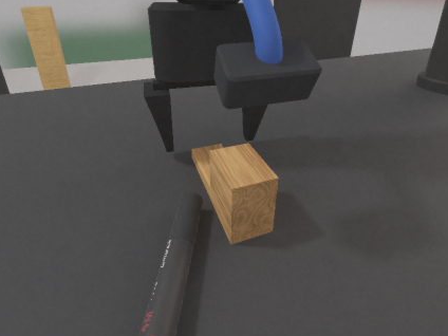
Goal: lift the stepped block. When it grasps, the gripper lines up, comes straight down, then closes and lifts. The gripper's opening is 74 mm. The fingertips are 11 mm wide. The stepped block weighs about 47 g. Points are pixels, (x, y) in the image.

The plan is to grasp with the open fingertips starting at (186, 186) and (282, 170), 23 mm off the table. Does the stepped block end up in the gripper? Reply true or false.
true
